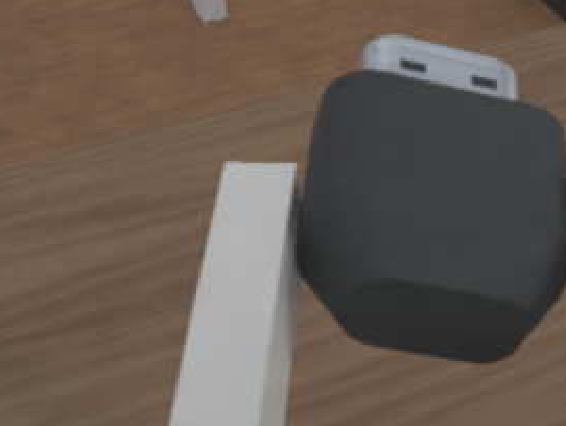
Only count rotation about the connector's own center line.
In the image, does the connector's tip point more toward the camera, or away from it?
away

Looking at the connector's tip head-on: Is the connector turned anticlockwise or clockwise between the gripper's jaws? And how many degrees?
anticlockwise, 16°
